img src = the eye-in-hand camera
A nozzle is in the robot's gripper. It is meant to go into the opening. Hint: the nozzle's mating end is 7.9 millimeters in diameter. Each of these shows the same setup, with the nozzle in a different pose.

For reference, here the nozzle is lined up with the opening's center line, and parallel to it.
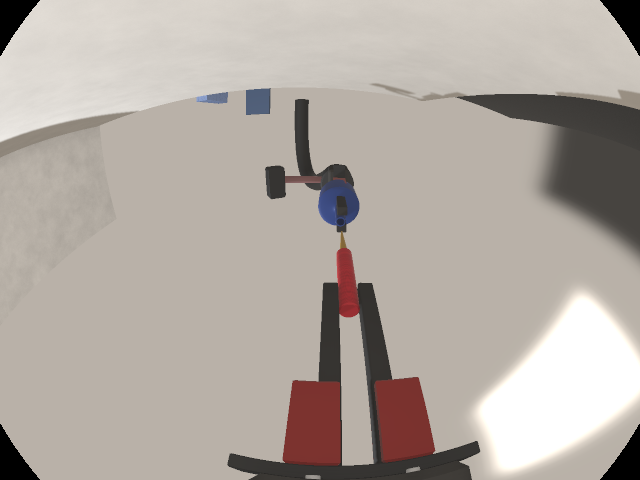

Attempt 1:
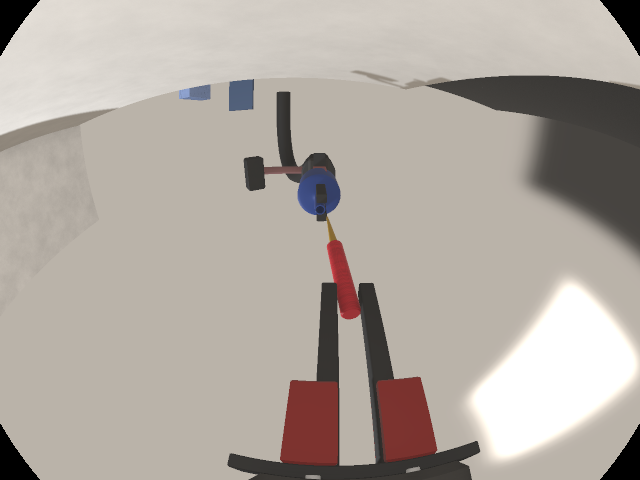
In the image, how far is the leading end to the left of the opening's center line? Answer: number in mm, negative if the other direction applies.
-6.6
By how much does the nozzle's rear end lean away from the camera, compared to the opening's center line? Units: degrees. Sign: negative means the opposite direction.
+10
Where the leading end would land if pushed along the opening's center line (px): (326, 209)
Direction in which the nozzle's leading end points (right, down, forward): [-0.11, -0.61, 0.78]

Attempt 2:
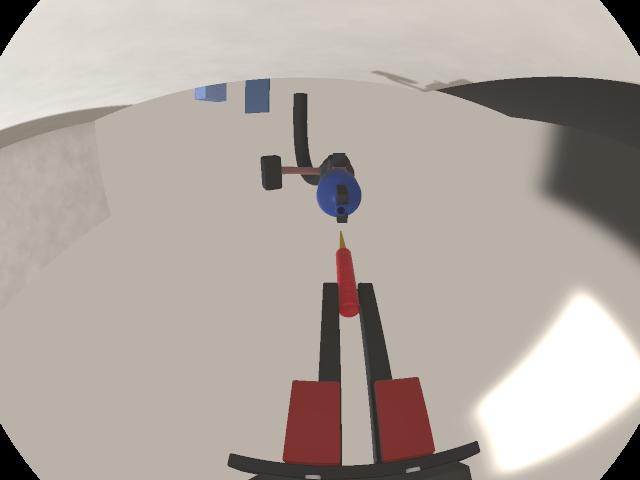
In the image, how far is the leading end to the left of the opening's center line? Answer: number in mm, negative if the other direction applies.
+3.1
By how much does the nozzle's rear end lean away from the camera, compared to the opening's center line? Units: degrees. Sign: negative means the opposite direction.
0
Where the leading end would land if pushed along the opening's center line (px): (340, 229)
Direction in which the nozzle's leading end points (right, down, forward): [0.03, -0.46, 0.89]
